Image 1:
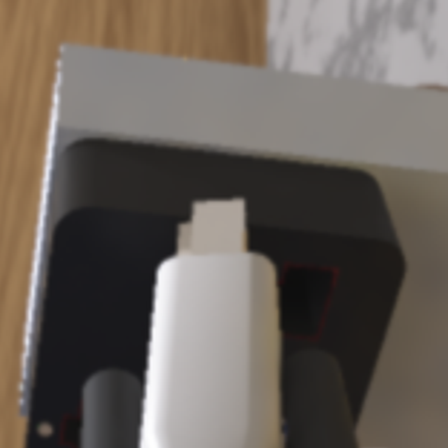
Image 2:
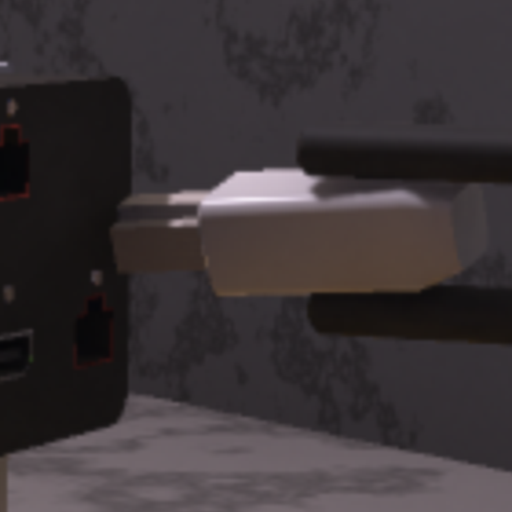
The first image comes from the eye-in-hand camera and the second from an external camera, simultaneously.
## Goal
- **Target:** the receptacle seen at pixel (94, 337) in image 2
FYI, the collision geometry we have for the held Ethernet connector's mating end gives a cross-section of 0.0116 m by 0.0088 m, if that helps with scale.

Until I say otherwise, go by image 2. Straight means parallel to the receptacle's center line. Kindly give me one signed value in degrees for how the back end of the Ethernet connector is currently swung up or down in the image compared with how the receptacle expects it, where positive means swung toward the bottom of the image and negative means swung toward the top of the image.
-4°

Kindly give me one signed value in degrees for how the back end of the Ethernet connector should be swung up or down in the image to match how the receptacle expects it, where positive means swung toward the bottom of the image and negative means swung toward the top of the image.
+4°

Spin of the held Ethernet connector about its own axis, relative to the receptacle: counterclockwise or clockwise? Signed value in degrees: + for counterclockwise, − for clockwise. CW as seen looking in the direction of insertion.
15

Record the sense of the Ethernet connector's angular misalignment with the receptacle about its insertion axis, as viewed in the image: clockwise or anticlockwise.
anticlockwise

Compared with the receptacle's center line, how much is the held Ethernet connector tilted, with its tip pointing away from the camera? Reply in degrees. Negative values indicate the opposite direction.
4

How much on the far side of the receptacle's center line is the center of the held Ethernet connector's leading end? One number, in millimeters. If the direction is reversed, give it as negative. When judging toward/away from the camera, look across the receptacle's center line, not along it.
9
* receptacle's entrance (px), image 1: [302, 302]
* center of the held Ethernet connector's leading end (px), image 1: [222, 235]
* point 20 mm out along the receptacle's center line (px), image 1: [321, 394]
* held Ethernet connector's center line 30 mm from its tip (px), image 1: [216, 385]
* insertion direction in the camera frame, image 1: [-0.01, -0.55, 0.83]
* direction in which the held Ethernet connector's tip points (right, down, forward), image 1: [0.08, -0.59, 0.81]
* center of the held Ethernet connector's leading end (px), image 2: [129, 237]
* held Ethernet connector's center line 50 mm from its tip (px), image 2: [460, 224]
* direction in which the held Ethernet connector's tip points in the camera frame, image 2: [-0.85, 0.02, 0.52]
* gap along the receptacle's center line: 1 mm
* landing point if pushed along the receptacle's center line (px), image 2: [125, 237]
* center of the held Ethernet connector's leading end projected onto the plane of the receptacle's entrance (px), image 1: [221, 232]
